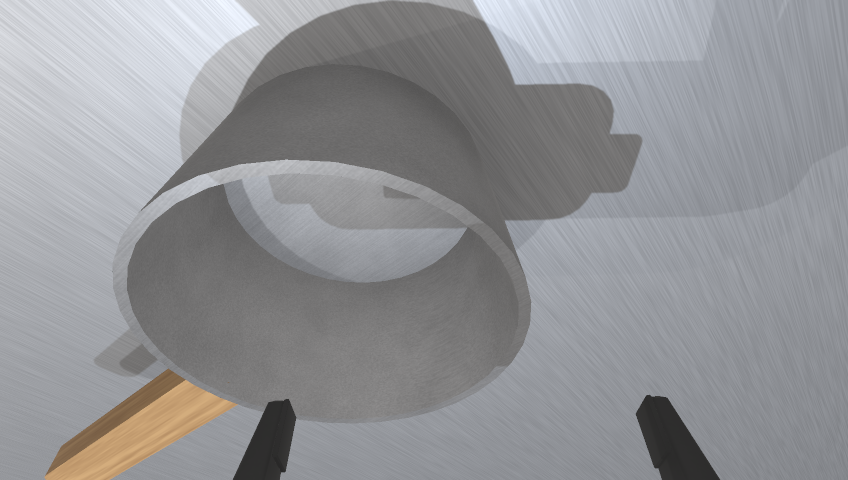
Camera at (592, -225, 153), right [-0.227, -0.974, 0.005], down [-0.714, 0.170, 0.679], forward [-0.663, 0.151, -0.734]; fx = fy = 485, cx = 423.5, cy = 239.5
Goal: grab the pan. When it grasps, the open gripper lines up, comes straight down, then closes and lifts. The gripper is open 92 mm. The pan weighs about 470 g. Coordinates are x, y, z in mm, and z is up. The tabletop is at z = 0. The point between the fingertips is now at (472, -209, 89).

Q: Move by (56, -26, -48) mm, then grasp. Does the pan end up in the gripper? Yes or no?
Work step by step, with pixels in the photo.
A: Open fingertips: (335, 111) and (700, 106)
Their height above the table: 41 mm
Way in: a finger hits the pan at (318, 161).
Answer: No

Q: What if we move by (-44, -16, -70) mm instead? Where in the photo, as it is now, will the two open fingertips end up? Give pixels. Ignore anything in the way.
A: (401, 300) and (617, 297)

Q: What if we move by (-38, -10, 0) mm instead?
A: (371, 462) and (664, 459)
